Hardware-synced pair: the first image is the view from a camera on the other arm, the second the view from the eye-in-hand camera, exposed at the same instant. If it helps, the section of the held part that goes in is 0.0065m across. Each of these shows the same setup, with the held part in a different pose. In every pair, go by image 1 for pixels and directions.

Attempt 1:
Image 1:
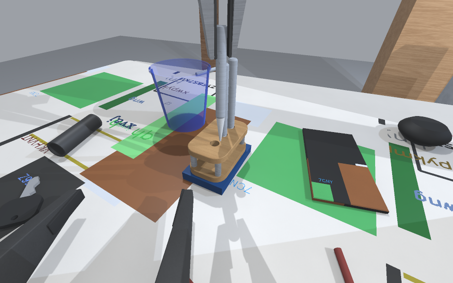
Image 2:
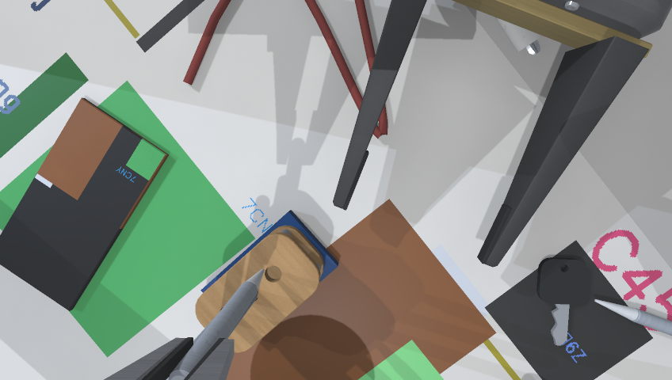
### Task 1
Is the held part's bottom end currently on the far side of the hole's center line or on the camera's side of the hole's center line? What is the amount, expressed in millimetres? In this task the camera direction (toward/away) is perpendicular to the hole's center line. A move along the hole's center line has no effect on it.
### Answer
1.4 mm to the camera's side

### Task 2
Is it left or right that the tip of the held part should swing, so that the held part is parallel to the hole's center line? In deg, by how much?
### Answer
0 degrees

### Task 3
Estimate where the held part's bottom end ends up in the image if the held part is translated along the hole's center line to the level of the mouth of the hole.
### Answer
(220, 144)

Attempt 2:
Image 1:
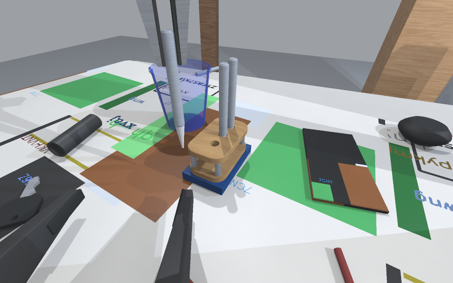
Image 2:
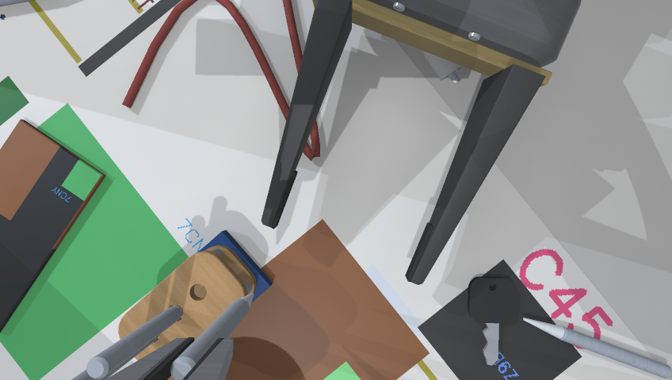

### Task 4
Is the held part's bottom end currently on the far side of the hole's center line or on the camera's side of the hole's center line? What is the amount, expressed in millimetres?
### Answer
5.2 mm to the camera's side

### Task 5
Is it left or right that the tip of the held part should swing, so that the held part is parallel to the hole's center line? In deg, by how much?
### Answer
0 degrees

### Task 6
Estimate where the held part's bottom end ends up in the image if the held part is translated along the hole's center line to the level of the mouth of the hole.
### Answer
(183, 149)

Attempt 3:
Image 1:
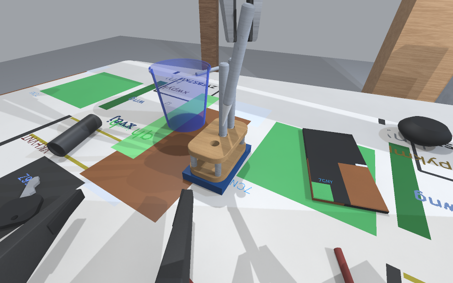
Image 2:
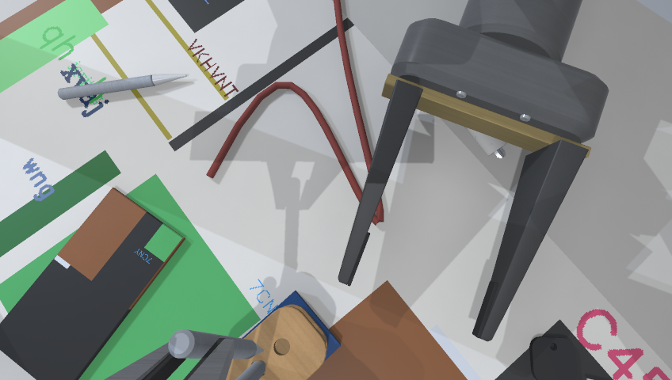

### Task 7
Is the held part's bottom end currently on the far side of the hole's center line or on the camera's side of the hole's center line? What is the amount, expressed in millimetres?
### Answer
1.4 mm to the far side

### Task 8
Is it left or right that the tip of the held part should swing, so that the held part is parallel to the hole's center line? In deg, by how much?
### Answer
9 degrees right

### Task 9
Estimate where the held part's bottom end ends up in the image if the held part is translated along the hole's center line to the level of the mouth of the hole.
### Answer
(222, 142)

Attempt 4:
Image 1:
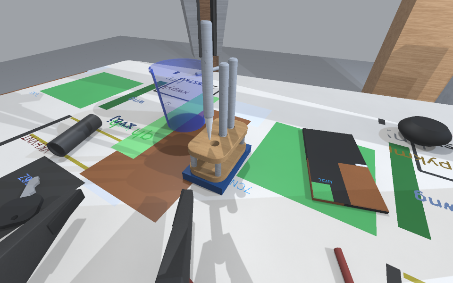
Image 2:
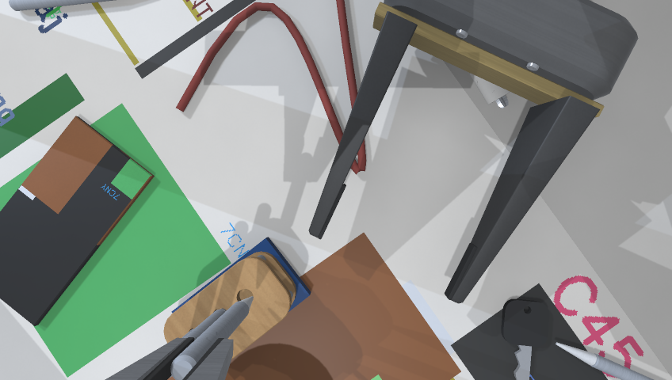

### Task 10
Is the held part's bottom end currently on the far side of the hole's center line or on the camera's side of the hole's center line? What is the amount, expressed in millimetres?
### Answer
2.9 mm to the camera's side

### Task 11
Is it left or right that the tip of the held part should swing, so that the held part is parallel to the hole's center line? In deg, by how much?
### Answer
0 degrees

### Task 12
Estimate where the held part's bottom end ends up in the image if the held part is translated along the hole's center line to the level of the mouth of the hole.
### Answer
(209, 145)
